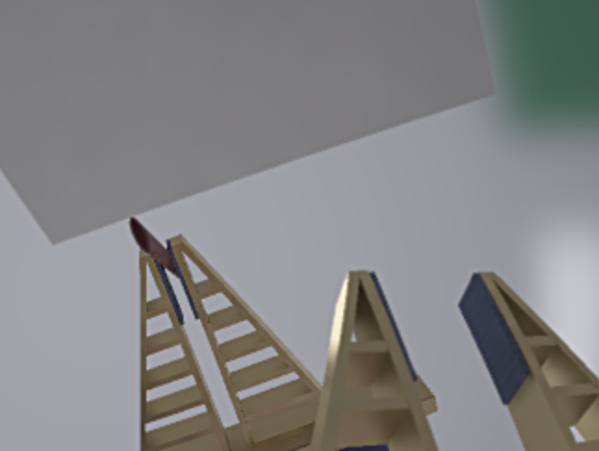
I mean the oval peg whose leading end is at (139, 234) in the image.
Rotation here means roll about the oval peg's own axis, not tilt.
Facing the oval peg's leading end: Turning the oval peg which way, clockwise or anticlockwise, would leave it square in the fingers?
clockwise
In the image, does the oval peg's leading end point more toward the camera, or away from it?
toward
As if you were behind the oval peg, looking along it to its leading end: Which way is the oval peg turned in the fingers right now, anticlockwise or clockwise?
clockwise
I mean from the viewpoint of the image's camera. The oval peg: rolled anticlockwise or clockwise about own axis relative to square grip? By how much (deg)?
anticlockwise, 7 degrees
